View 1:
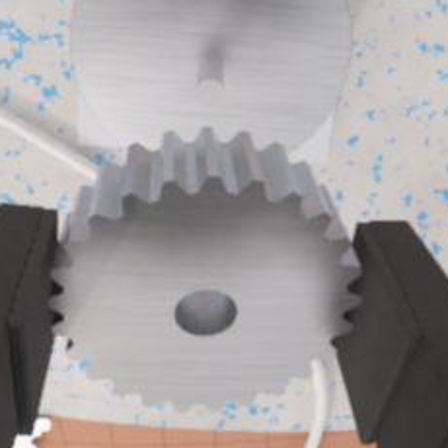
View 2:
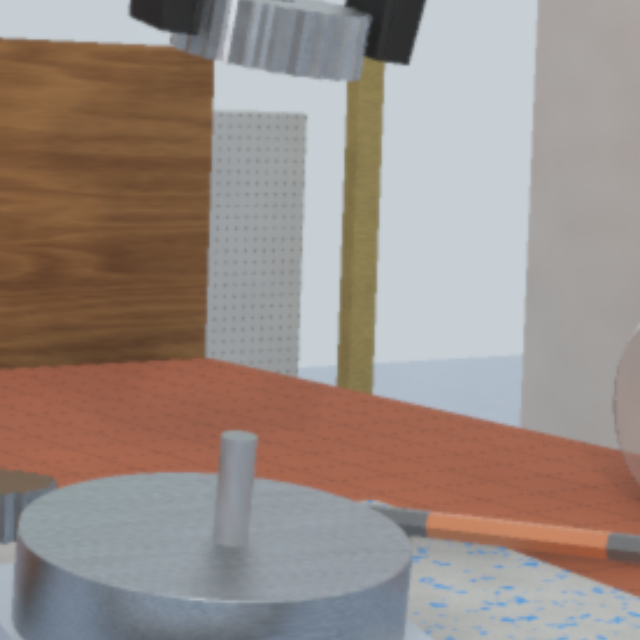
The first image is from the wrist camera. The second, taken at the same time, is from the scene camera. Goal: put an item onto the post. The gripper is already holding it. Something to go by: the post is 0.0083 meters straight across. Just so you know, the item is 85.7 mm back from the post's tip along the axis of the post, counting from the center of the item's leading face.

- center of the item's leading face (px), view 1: [201, 253]

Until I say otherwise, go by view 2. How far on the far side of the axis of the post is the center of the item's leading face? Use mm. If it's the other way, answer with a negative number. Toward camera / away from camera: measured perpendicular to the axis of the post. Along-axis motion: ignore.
3.1

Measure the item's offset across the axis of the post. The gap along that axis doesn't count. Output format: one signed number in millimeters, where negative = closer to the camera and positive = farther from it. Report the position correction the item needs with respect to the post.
-3.1
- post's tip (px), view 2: [239, 435]
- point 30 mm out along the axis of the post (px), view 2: [250, 308]
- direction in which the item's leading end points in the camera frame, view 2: [-0.19, 0.97, 0.18]
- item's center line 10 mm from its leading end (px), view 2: [272, 16]
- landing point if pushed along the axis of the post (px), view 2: [233, 431]
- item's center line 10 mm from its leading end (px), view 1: [204, 294]
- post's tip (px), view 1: [210, 93]
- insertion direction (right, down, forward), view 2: [-0.10, 0.98, 0.19]
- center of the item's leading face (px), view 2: [265, 60]
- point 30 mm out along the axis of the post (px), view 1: [208, 134]
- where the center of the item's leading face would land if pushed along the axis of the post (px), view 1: [210, 81]

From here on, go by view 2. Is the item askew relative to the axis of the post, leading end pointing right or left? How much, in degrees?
left, 5 degrees

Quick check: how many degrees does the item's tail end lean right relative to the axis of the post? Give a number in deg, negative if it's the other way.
5

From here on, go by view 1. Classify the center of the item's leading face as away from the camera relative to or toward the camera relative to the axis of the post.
toward
